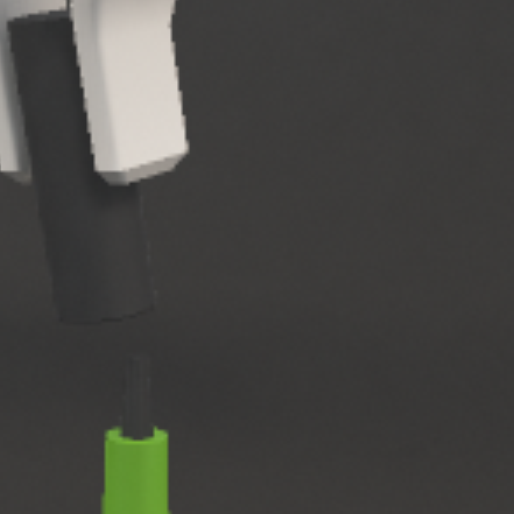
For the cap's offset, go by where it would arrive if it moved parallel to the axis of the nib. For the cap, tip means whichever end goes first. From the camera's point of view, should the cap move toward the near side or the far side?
Toward the near side.
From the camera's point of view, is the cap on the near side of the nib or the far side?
The far side.
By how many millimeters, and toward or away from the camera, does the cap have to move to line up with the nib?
3.8 mm toward the camera.
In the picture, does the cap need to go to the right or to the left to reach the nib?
It needs to go to the right.
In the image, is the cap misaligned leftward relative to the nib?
Yes
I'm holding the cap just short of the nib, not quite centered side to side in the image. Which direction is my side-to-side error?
Leftward.
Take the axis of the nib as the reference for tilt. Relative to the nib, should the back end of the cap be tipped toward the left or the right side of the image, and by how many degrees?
Toward the right side, 9 degrees
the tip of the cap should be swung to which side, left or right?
left
